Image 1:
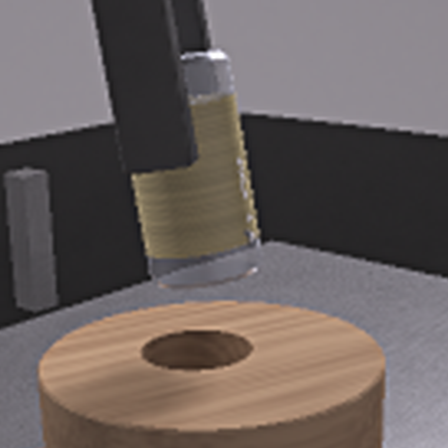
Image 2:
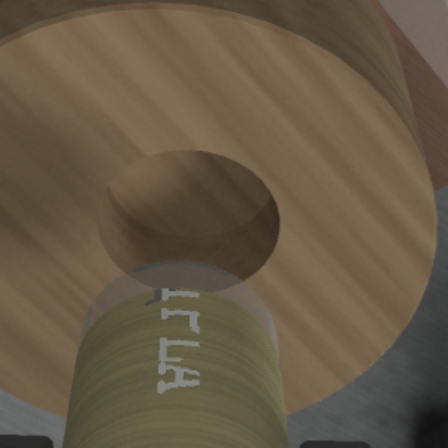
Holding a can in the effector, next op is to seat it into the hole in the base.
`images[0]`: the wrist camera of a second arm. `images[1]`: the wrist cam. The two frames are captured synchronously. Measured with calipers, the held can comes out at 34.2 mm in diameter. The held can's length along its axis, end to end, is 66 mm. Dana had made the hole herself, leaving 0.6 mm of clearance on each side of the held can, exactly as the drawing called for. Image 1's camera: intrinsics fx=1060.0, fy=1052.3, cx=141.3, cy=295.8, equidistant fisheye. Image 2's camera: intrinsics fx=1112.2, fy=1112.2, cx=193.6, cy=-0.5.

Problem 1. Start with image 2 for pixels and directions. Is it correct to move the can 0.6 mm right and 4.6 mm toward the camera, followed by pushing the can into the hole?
Not yet. Swing the can's back end 8° away from the camera, pivoting on its leading end. Then make that move, and push it straight in.
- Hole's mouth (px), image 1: [196, 349]
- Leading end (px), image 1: [207, 274]
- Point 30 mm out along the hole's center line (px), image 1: [193, 257]
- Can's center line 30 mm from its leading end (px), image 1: [190, 178]
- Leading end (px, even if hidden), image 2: [178, 337]
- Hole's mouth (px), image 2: [188, 224]
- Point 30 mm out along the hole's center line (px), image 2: [182, 339]
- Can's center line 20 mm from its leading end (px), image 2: [176, 417]
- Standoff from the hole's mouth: 25.1 mm
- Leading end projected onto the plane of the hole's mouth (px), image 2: [184, 243]
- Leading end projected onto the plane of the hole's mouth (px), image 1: [210, 350]
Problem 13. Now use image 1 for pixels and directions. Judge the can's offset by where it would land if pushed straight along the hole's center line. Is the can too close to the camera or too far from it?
Too close
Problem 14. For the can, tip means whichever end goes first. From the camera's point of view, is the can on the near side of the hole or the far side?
The near side.
